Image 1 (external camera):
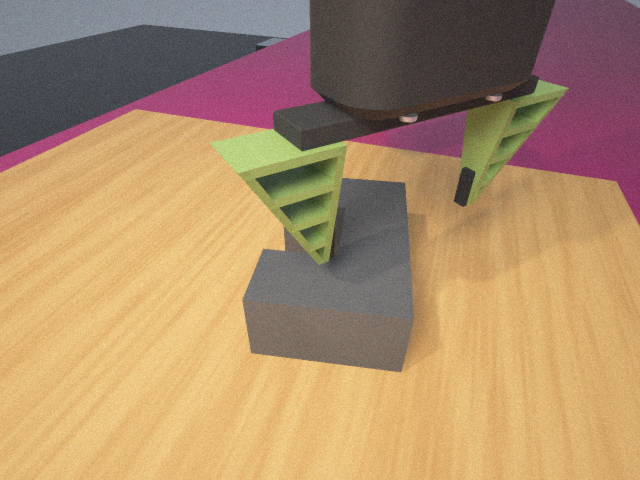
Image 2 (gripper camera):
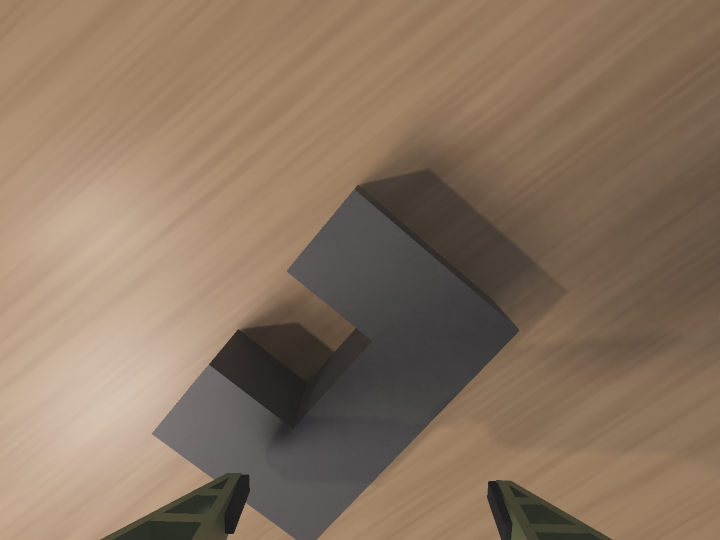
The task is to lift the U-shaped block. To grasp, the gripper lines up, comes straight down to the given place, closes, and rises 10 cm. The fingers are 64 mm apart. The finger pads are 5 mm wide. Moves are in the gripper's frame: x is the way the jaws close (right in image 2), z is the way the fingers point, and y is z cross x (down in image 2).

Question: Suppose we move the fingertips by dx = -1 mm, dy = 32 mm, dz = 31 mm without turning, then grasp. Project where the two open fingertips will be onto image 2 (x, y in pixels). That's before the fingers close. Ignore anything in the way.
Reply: (272, 508) and (458, 514)

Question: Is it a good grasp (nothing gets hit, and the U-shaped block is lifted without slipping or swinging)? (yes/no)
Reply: no
